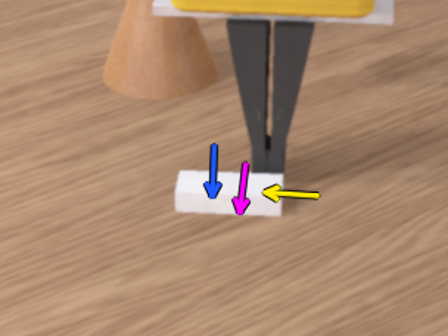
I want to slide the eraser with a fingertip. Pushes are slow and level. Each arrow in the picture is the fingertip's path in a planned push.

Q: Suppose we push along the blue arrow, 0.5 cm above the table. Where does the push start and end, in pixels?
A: From [214, 146] to [212, 195]

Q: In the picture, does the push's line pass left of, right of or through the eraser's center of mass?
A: Left of it

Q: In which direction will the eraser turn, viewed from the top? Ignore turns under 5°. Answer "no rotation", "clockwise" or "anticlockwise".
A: anticlockwise
